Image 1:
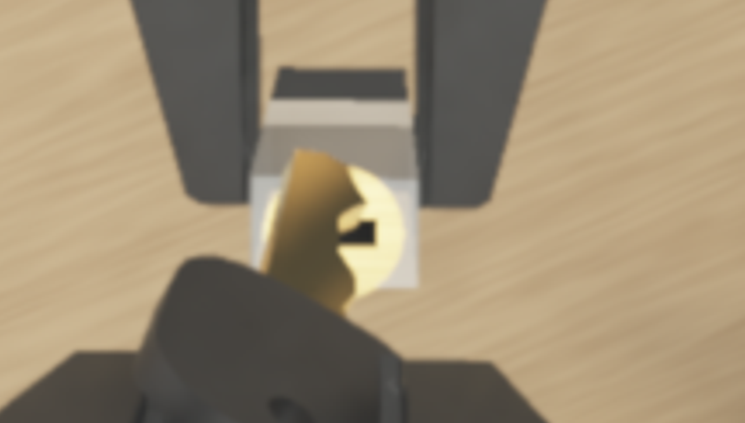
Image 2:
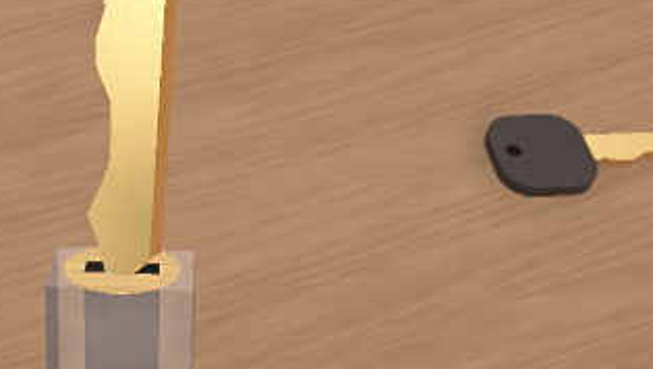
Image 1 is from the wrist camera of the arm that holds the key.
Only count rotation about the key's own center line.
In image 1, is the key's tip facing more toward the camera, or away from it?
Away

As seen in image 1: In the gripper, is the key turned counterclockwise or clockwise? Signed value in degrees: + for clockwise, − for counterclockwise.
28.7

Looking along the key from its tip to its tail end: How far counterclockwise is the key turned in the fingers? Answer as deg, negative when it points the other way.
28.7
